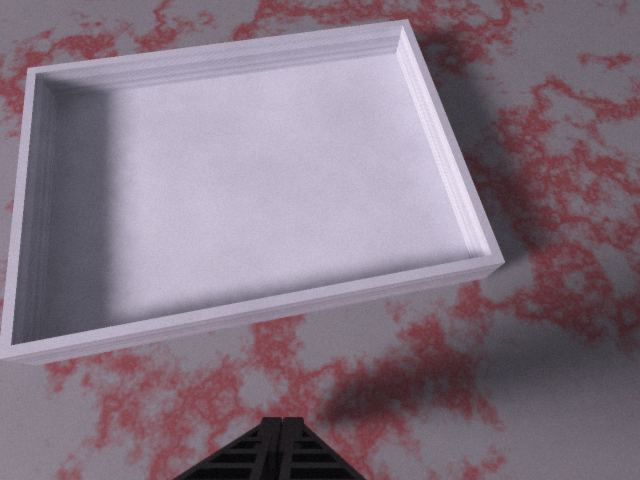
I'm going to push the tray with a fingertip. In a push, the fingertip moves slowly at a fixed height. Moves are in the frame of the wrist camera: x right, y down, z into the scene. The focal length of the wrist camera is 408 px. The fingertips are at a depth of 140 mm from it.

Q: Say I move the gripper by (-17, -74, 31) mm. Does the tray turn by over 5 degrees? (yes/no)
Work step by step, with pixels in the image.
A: The push goes from (282, 435) to (249, 223).
In the image, it goes mostly up.
The center of mass is at (248, 174). Projected to the push's height, it's at (245, 165).
The push's line passes through the center of mass.
Pushing up, through the center of mass, slides it with almost no turn.
Answer: no

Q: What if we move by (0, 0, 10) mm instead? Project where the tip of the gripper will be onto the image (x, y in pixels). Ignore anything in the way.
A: (285, 422)

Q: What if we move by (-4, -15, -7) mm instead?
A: (269, 401)

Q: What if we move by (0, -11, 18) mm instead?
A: (286, 385)
